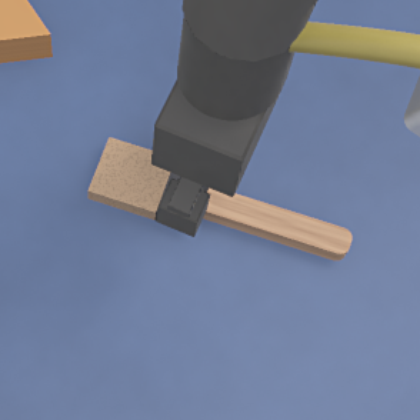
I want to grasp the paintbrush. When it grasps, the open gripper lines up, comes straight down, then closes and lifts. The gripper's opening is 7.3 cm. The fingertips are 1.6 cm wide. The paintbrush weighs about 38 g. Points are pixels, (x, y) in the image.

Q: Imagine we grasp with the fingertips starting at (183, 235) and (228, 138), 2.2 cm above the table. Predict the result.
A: The fingers miss it, and close on air.
